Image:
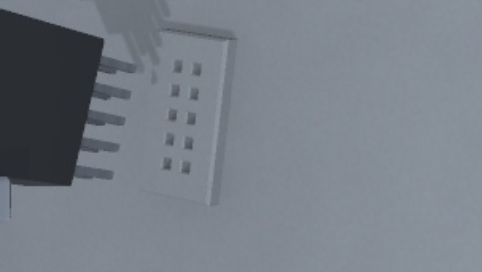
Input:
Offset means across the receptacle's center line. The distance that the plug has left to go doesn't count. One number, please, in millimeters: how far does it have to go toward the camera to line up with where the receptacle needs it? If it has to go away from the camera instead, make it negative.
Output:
-1.2 mm
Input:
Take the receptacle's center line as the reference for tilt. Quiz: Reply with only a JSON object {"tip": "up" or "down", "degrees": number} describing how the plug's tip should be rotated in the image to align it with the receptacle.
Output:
{"tip": "up", "degrees": 14}
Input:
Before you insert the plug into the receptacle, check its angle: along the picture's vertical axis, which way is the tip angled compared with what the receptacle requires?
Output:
Down
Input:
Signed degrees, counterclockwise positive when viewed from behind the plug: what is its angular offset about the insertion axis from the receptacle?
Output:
+9
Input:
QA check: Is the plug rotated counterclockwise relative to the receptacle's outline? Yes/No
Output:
Yes
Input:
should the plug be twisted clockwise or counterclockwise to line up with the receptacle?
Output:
clockwise
